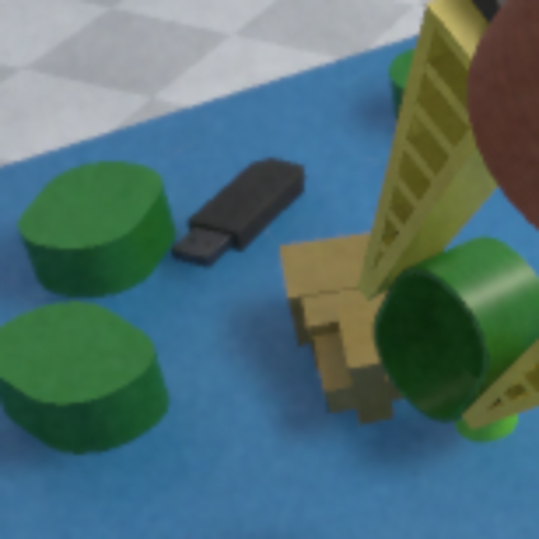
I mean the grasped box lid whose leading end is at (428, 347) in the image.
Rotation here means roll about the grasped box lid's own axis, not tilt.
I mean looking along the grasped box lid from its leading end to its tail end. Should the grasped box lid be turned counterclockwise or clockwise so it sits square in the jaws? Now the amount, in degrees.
8.8 degrees clockwise

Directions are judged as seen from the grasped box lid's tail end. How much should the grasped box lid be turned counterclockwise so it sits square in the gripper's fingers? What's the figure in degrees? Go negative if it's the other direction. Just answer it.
8.8
